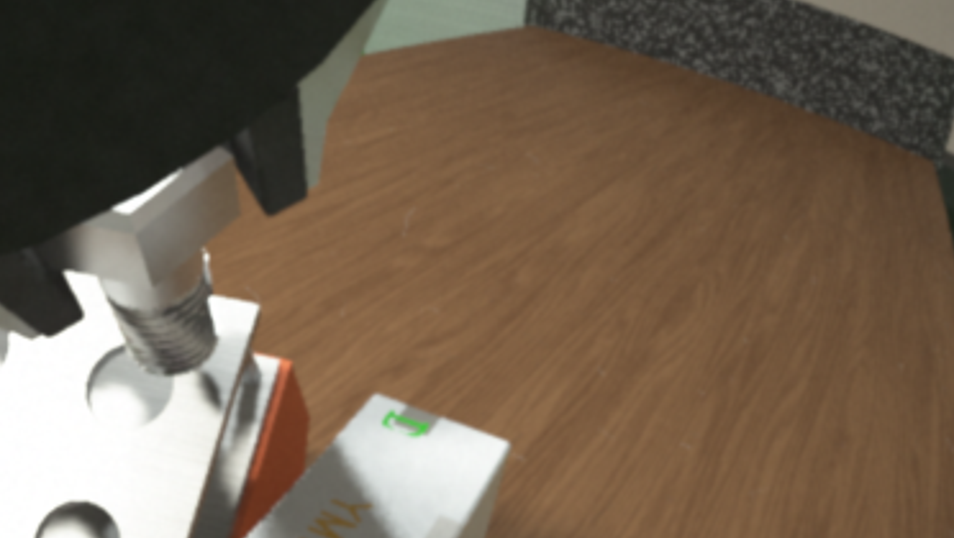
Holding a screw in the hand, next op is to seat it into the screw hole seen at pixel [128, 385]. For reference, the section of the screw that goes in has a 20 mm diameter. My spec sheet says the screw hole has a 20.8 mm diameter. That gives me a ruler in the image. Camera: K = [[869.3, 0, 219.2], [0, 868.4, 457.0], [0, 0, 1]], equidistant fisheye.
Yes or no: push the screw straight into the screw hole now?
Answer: No. Tilt the screw's back end 6° left and 5° down in the image, pivoting on its leading end. Shift the screw 13.1 mm left and 5.4 mm down in the image. Then guide it straight in.
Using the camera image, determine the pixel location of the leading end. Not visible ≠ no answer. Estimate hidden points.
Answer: [172, 335]
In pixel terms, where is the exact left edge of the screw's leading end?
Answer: [129, 337]
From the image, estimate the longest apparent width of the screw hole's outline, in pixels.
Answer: 95 px
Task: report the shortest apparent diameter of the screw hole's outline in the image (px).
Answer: 84 px
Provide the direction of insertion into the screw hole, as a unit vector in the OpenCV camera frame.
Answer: [0.20, 0.26, 0.95]
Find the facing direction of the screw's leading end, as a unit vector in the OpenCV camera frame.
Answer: [0.09, 0.34, 0.94]
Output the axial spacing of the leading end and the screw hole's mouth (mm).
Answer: 12.5 mm
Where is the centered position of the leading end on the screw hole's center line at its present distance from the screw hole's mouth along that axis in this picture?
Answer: [110, 365]
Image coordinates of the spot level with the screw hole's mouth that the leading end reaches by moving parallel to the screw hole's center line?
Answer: [187, 358]
